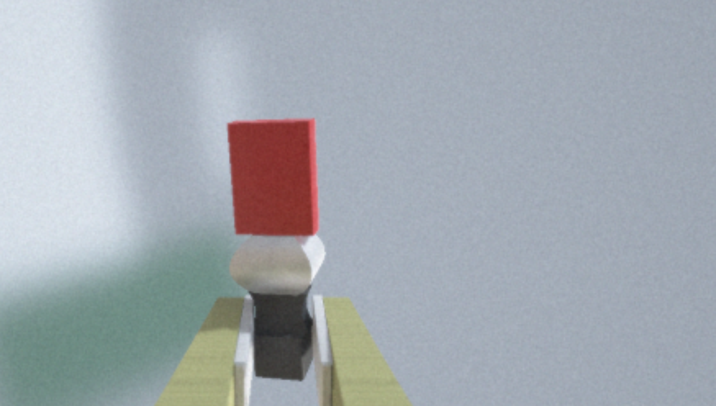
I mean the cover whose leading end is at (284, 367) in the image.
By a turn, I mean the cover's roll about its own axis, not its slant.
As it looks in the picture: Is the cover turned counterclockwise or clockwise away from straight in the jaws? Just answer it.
clockwise
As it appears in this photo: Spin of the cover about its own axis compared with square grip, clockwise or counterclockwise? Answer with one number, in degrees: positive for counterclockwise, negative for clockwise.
-15
